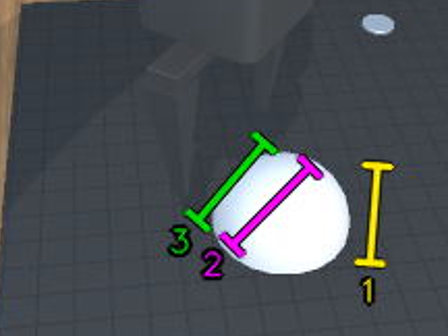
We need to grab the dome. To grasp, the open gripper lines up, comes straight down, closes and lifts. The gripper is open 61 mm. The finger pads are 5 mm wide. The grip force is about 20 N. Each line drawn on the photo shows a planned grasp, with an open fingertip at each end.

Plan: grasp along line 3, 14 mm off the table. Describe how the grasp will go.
A finger catches its edge, and pushes it aside.
